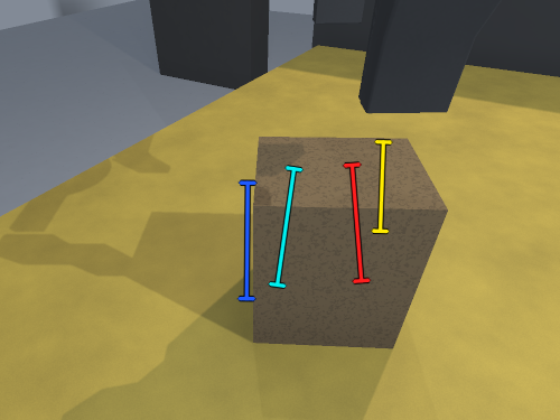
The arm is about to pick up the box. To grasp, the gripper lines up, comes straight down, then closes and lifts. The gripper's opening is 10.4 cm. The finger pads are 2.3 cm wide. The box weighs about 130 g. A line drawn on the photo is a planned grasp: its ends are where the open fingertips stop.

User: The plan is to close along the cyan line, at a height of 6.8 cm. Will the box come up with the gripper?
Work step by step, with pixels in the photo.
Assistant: Open fingertips: (277, 284) and (294, 168)
Way in: clear.
The fingers overlap it by 2.7 cm from their tips.
Width at the pads: 7.1 cm
Once gripped, the pads press on it about 5° from head-on.
Weight: about 130 g
Center of mass: (327, 244), 2.3 cm horizontally from the middle of where it's gripped
The pads can hold that.
Answer: Yes.
